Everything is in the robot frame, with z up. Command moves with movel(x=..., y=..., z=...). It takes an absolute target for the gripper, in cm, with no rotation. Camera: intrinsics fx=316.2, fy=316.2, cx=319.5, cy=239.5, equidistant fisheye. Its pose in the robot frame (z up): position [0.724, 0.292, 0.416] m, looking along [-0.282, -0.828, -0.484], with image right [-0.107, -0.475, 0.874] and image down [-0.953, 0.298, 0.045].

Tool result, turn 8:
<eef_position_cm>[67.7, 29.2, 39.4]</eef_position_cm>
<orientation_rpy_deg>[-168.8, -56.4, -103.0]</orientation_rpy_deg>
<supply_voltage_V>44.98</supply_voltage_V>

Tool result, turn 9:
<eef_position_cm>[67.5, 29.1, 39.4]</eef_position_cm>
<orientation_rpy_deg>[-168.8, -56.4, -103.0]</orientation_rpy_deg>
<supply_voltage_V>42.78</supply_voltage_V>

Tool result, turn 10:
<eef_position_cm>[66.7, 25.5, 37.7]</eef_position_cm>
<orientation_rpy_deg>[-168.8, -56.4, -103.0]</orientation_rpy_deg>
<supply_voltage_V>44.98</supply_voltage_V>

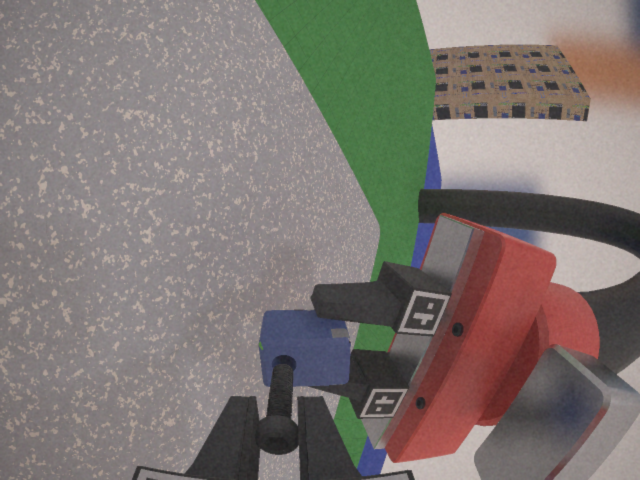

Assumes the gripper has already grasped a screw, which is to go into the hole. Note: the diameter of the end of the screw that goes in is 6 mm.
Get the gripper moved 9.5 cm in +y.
movel(x=66.7, y=35.0, z=37.7)

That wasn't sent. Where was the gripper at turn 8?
[67.7, 29.2, 39.4]

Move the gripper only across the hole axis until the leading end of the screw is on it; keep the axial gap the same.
movel(x=66.3, y=25.5, z=37.7)
